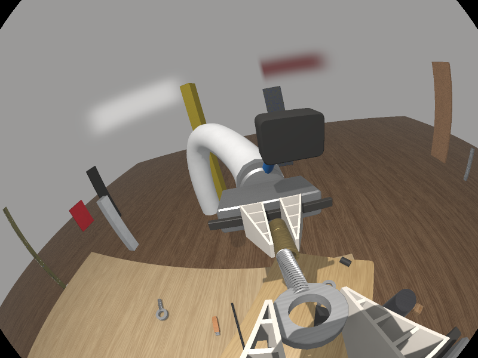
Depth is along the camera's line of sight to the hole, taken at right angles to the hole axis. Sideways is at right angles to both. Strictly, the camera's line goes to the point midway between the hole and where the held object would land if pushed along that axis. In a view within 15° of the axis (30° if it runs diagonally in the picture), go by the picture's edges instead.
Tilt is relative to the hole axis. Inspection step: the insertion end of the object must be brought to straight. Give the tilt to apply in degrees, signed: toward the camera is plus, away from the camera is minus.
4°
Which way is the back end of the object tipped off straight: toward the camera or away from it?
The back end is tipped toward the camera.
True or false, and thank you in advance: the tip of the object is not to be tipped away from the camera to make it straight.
True
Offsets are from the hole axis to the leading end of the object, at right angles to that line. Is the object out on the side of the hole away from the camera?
No
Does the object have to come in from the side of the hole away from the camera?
No
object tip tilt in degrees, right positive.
-4
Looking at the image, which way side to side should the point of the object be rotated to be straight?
Right
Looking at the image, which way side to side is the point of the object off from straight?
Left
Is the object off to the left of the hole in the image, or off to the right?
It's off to the left.
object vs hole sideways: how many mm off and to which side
2 mm, left
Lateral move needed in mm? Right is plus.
2 mm
